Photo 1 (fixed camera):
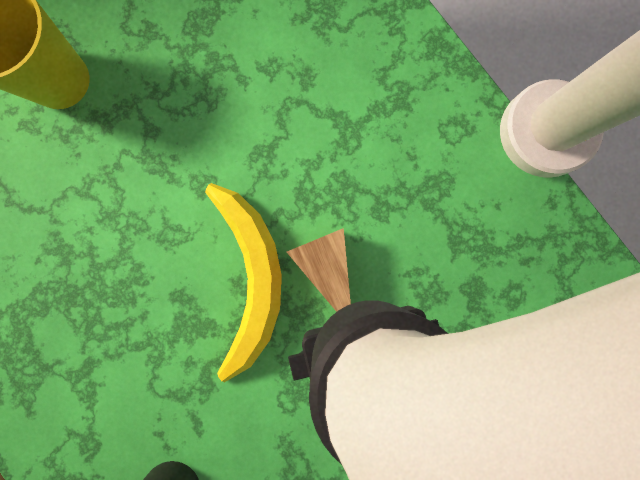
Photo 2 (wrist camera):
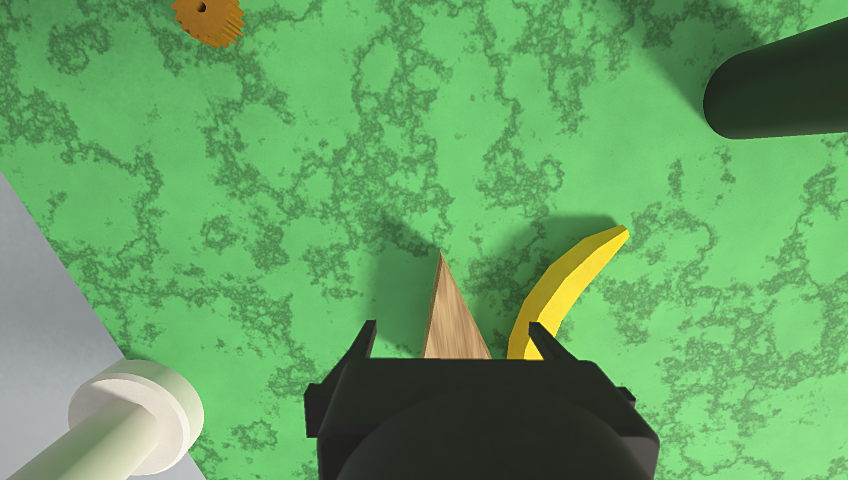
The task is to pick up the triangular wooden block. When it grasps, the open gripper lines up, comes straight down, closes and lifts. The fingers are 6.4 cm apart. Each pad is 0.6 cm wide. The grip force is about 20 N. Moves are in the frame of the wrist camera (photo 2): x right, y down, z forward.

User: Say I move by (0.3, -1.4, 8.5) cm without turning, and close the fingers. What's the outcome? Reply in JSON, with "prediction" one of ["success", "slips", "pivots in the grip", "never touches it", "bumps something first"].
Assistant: {"prediction": "success"}

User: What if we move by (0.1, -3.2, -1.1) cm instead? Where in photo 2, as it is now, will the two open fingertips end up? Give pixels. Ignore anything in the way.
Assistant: (376, 249) and (540, 251)

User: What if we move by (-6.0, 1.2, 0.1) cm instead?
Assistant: (233, 353) and (385, 355)

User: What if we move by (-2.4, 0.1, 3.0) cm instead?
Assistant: (337, 312) and (463, 314)

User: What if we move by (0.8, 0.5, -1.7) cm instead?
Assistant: (391, 351) and (562, 353)
